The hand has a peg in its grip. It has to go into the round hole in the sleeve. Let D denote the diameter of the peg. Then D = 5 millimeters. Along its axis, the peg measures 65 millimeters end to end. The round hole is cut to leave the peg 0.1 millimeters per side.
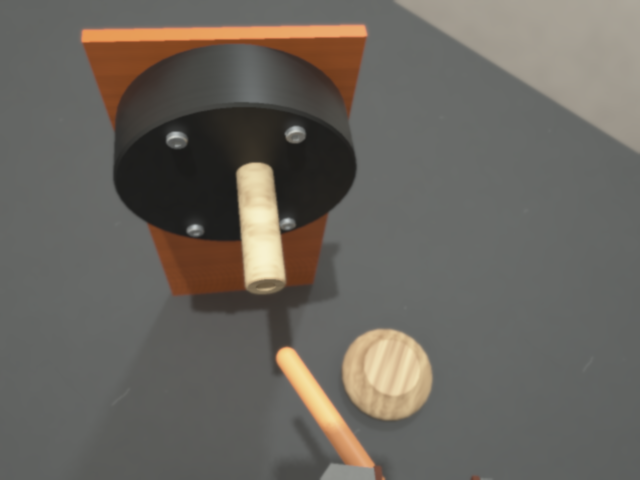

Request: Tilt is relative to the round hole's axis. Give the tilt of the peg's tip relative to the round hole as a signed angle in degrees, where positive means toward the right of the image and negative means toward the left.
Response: -26°
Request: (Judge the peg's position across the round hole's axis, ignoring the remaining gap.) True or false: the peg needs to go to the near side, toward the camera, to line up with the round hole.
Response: False
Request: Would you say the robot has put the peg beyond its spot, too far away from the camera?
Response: No
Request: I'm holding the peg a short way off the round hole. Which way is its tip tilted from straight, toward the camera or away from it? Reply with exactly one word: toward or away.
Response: away
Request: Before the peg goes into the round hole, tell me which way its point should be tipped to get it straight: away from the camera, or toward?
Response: Toward
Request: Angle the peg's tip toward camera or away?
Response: toward
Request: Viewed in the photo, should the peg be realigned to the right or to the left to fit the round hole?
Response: Left
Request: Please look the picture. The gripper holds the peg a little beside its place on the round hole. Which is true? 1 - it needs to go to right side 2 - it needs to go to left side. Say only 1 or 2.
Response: 2
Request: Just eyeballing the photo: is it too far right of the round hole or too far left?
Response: It's too far right.
